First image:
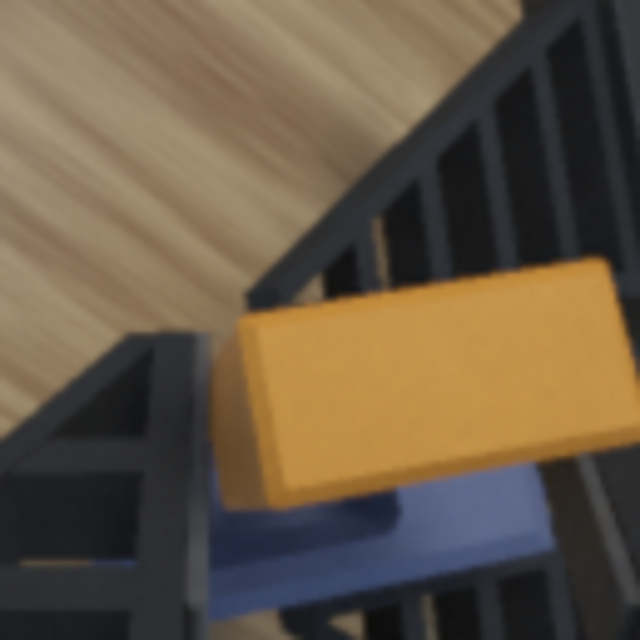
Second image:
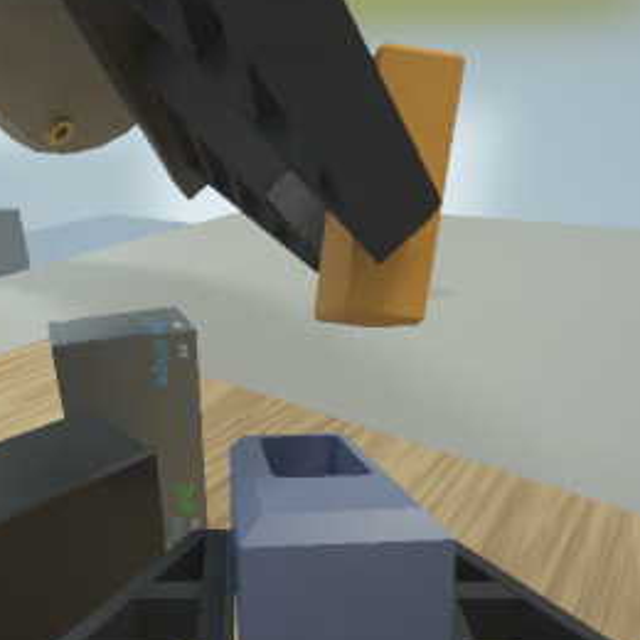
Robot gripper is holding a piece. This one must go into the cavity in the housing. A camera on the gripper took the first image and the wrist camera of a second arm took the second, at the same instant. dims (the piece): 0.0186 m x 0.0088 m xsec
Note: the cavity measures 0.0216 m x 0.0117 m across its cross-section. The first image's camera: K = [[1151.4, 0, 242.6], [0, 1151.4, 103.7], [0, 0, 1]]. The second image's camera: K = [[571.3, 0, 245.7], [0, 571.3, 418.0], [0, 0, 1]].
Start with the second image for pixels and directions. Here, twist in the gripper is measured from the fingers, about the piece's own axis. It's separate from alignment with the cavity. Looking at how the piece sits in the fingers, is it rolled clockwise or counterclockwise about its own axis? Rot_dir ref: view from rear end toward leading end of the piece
counterclockwise
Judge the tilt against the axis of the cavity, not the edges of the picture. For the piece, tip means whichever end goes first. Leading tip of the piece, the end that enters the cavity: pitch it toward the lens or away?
Away
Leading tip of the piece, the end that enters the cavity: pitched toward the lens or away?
Toward the lens
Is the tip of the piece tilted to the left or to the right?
The tip is tilted to the left.
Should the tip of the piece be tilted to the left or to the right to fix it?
The tip should be tilted to the right.
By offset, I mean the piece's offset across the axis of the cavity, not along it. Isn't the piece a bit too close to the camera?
Yes
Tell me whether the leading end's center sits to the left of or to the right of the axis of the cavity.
right
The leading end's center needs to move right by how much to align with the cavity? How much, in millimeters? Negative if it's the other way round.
-6.2
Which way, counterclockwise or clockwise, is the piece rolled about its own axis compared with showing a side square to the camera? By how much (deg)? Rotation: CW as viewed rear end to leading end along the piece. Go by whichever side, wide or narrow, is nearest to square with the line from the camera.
14° counterclockwise
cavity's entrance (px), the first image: (265, 482)
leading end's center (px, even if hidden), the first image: (345, 417)
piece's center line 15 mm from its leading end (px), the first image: (393, 398)
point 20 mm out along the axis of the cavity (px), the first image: (322, 519)
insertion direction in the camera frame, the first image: [-0.16, 0.20, 0.97]
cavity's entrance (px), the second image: (309, 453)
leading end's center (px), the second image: (360, 323)
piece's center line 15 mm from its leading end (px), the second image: (379, 193)
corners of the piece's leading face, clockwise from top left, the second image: (316, 321), (345, 317), (417, 325), (372, 328)
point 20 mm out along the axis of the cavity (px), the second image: (309, 296)
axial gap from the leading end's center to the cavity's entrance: 16.7 mm
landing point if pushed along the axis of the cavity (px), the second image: (358, 458)
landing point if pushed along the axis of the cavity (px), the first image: (294, 404)
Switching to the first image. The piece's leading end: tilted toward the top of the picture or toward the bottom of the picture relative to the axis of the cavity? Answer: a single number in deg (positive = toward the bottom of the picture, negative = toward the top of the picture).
8
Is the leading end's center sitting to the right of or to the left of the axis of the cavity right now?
right
